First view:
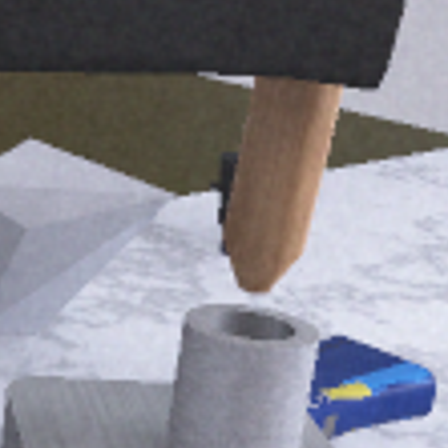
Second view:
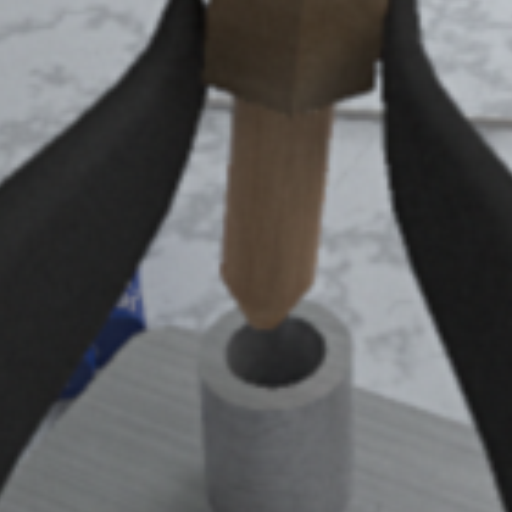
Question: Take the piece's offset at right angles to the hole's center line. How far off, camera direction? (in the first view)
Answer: 1 mm too far from the camera.
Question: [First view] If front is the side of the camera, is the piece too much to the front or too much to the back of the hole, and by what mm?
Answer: Too much to the back, 1 mm.
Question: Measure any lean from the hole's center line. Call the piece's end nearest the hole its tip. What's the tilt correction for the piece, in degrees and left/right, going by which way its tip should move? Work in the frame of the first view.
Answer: 3° right
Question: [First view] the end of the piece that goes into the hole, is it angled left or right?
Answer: left
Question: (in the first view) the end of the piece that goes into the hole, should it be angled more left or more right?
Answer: right
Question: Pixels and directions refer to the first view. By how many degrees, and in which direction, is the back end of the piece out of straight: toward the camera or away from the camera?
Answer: 6°, toward the camera
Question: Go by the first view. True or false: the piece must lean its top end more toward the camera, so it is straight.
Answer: False
